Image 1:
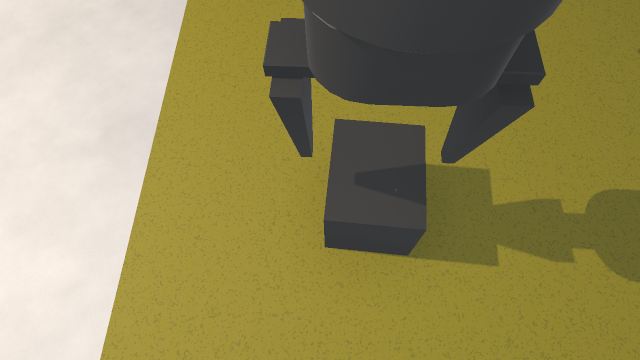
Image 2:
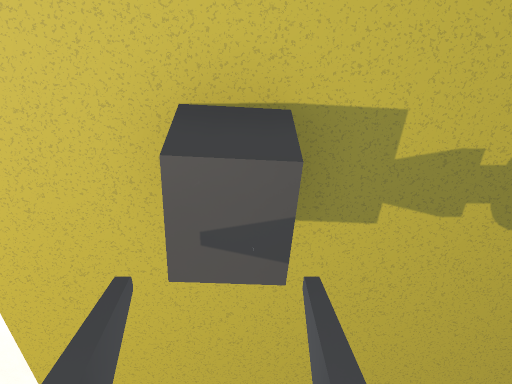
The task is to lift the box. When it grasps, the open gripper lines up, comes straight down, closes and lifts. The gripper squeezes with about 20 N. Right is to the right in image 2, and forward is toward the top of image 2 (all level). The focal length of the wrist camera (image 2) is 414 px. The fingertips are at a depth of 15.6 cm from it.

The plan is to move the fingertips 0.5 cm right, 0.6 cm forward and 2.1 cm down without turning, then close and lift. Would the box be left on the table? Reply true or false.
true

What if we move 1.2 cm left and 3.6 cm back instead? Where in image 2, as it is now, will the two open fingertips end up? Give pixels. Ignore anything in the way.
(117, 343) and (269, 342)
